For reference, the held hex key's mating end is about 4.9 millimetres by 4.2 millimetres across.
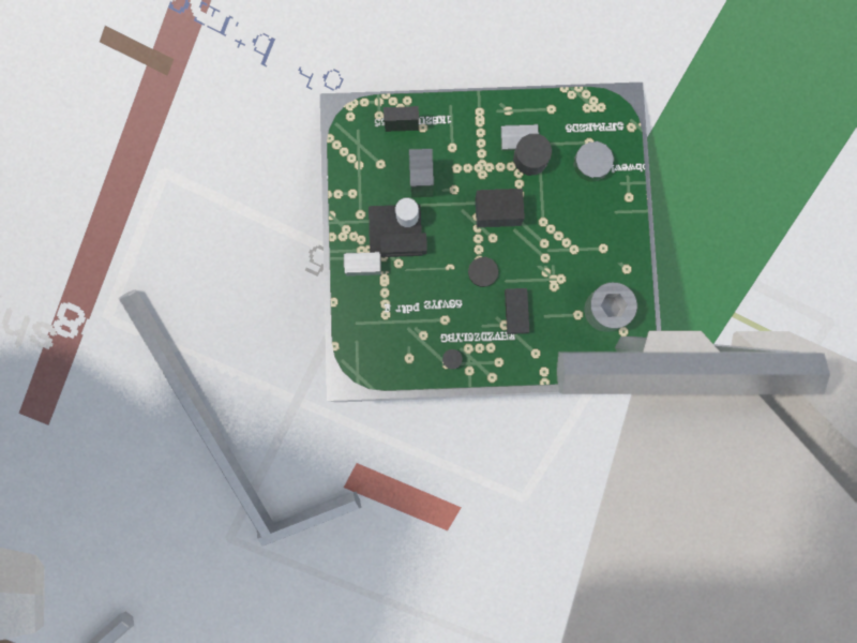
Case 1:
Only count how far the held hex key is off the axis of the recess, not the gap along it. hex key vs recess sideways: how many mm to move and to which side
2 mm, left

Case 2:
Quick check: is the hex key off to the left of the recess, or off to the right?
It's off to the right.

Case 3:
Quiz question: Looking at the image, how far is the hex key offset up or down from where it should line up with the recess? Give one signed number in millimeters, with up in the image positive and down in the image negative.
-8 mm

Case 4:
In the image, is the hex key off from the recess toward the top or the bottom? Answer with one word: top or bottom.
bottom

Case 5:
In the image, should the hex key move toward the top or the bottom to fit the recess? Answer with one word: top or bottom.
top

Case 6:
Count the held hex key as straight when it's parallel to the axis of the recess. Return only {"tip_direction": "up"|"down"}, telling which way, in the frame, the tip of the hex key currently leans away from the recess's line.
{"tip_direction": "up"}

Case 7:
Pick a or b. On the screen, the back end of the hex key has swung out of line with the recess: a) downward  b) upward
a
